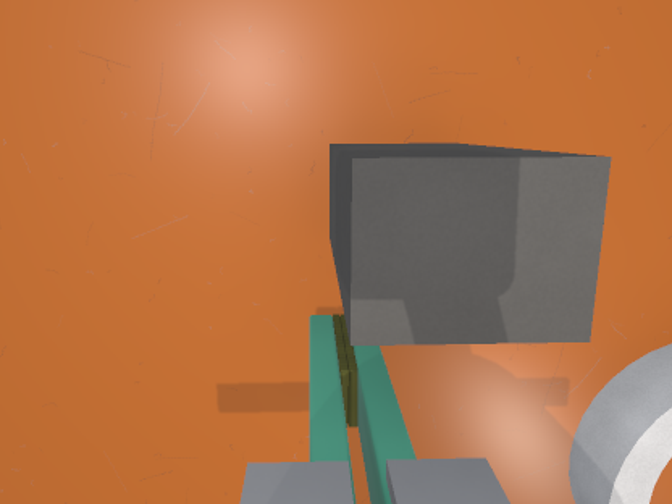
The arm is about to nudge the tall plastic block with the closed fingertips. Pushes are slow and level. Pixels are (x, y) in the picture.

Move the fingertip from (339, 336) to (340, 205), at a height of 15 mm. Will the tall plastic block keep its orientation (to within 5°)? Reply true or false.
false
